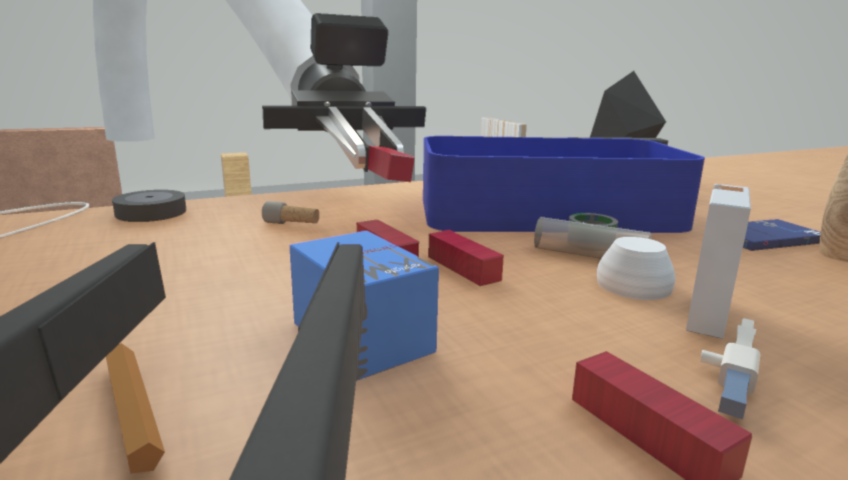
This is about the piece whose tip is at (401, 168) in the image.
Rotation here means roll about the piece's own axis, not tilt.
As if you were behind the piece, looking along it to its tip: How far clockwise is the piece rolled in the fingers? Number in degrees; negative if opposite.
-9.2
